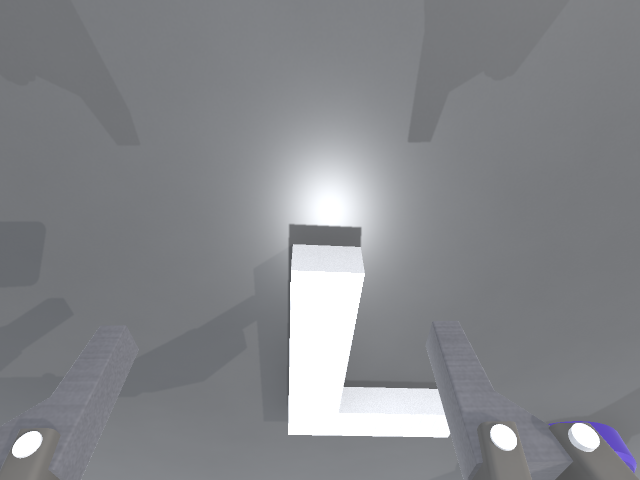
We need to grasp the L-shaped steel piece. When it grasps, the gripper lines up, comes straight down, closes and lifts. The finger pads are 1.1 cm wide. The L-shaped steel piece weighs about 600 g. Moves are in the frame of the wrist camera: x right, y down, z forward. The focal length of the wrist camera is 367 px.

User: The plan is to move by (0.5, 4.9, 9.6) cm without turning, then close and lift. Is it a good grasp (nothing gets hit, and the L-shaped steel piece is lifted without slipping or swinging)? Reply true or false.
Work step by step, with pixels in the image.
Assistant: Open fingertips: (237, 383) and (384, 381)
Their height above the table: 0.6 cm
Way in: clear.
The fingers overlap it by 0.9 cm from their tips.
Width at the pads: 2.6 cm
Once gripped, the pads press on it head-on.
Weight: about 600 g
Center of mass: (346, 379), 1.7 cm horizontally from the middle of where it's gripped
The pads can hold that.
Answer: true
